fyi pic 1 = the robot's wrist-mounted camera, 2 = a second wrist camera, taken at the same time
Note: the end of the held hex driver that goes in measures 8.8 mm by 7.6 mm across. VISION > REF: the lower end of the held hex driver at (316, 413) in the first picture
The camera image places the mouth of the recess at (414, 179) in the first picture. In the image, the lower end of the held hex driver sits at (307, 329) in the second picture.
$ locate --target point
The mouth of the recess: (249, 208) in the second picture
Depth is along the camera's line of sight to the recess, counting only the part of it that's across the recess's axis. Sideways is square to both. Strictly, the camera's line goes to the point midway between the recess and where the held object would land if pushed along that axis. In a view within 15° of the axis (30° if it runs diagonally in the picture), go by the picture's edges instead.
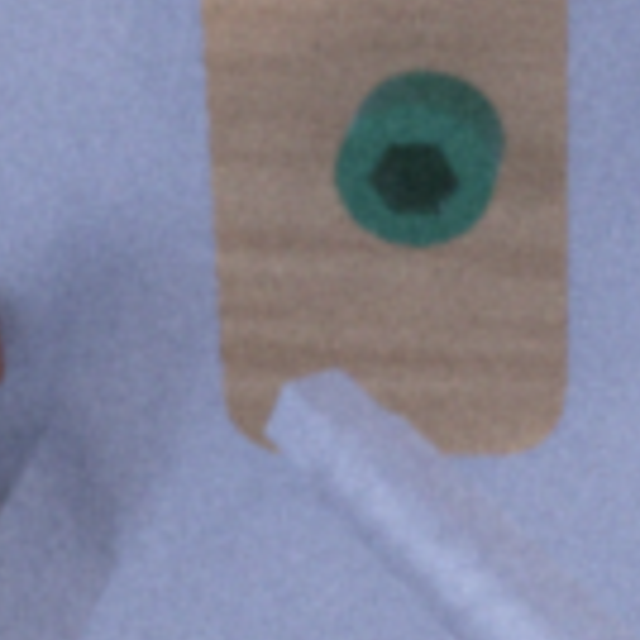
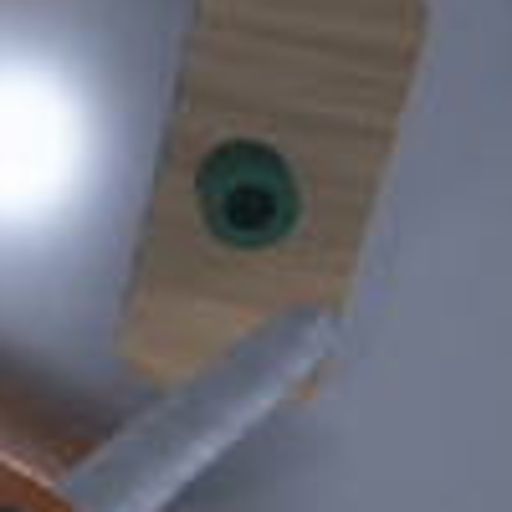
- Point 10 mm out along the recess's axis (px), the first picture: (400, 218)
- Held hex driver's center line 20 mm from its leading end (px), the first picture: (415, 511)
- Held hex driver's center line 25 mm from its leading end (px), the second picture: (226, 397)

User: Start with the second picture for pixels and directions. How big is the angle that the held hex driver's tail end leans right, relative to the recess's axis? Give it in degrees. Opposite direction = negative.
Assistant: -27

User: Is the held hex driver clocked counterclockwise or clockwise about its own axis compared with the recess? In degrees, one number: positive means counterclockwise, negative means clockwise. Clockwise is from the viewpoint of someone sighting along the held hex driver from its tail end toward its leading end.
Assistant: 5

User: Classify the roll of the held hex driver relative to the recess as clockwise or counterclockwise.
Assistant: Counterclockwise
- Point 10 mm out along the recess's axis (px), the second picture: (256, 233)
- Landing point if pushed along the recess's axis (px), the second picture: (265, 196)
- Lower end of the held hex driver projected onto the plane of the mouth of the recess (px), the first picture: (394, 201)

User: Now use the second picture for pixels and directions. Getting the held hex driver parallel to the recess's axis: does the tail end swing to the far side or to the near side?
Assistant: Far side

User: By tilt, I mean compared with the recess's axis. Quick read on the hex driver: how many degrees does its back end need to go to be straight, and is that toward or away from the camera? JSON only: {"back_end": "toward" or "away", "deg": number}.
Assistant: {"back_end": "away", "deg": 14}

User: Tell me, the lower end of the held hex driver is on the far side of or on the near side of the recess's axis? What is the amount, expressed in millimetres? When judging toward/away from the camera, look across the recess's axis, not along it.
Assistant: 1.2 mm to the near side

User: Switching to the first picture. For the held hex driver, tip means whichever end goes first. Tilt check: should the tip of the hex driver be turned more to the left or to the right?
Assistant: right

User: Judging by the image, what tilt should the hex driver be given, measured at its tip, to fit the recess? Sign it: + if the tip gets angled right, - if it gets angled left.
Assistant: 28°

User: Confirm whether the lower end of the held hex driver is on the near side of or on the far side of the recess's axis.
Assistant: Far side

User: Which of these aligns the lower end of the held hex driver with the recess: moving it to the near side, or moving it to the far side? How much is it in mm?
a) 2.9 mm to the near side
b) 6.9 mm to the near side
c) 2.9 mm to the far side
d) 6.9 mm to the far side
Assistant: a
